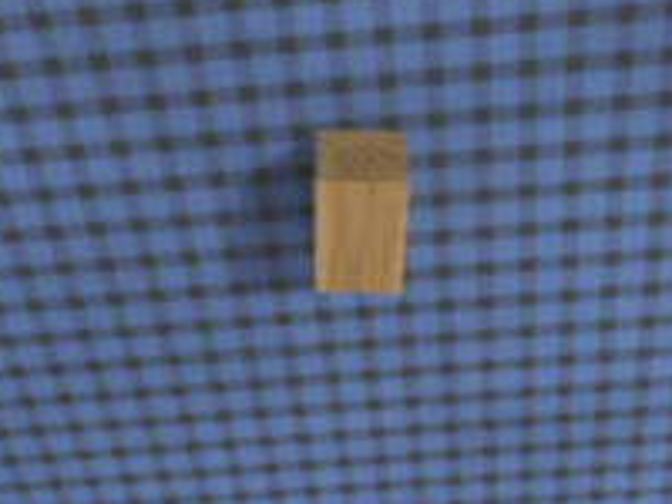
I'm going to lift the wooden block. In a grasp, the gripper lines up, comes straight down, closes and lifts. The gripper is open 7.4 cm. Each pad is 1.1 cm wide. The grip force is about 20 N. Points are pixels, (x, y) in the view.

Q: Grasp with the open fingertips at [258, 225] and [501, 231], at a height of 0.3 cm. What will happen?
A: It's held firmly, and lifts cleanly.
